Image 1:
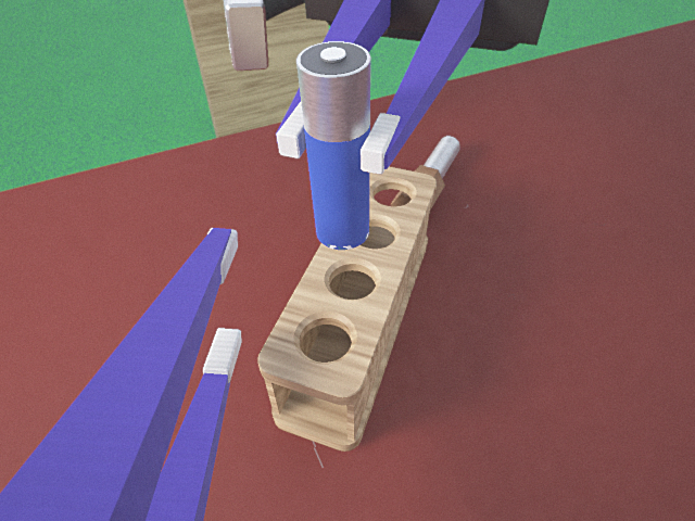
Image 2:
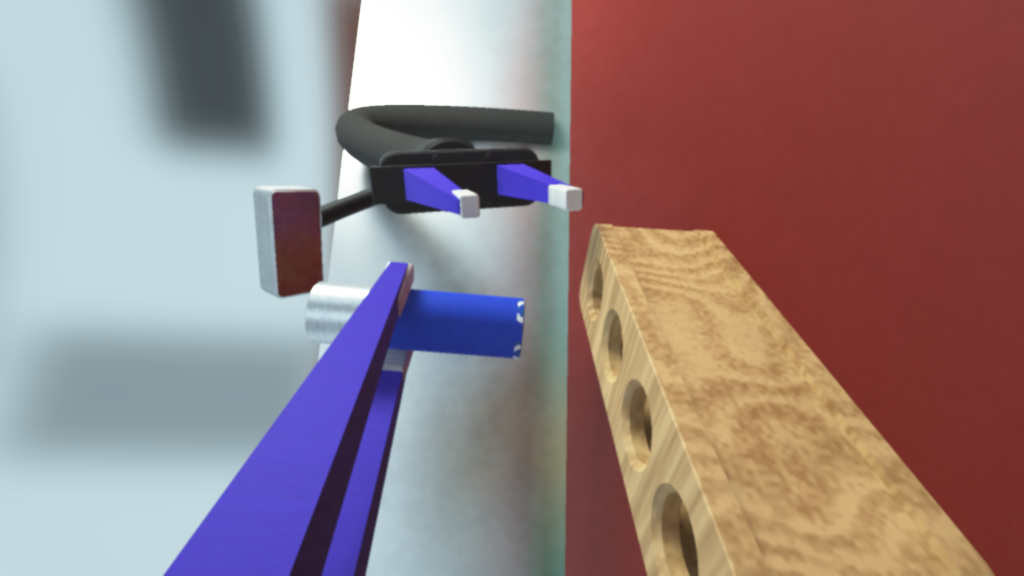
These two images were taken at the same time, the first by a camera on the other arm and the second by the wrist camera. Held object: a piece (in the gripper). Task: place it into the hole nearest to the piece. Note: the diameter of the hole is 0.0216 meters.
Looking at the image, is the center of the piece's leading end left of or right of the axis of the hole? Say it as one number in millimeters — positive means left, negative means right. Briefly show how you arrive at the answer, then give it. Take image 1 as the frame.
Tip at [342, 231], hole at [352, 278]
Gap along the axis ≈ 31.5 mm
Pushed straight in, it lands at [344, 283]
Its miss has a component of 8.5 px left
Scale that way ≈ 2.24 px/mm
Offset = 8.5 / 2.24 = 3.8 mm
Answer: +3.8
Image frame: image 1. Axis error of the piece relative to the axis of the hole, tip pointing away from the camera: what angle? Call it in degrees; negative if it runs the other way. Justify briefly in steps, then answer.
If it were straight, the piece would be seen about 47° from end-on
It's seen about 44° from end-on
Its back end leans 47 - 44 = 3° closer to the camera, so its tip points farther from the camera
Answer: +3
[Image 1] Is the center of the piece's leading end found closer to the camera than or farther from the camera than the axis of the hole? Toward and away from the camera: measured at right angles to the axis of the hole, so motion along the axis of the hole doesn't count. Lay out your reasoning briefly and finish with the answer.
Image 1: tip at [342, 231], hole at [352, 278]
Image 2: tip at [521, 328], hole at [611, 345]
Let g be the gap along the axis, d the offset away from image 1's camera, and s the offset to the right in image 1
s ≈ -3.8 mm
In image 1 it looks 18.7 mm out along the axis: 0.66 g + 0.75 d + 0.01 s = 18.7
In image 2 it looks 30.6 mm out along the axis: 0.96 g - 0.26 d + 0.11 s = 30.6
Solving: g = 31.6 mm, d = -2.8 mm
Answer: closer
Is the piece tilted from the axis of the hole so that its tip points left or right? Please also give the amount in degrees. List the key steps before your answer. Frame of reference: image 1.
Tip at [342, 231]
50 mm back along its center line: [336, 119]
If it were straight, that would be at [340, 115]
The difference has a component of 3.3 px left
At about 3.16 px/mm, that's 3.3 / 3.16 = 1.0 mm
Its back end leans asin(1.0 / 50) = 1° that way, so its tip points right
Answer: right, 1°
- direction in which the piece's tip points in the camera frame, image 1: [0.03, 0.65, 0.76]
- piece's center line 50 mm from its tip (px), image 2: [376, 316]
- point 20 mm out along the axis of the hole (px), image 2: [554, 343]
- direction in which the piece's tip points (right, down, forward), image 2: [1.00, 0.09, 0.04]
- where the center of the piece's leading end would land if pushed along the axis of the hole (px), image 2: [610, 332]
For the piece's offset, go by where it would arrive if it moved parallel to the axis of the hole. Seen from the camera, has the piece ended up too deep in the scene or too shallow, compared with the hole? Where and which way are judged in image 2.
Too deep
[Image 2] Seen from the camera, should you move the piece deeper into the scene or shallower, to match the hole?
Shallower
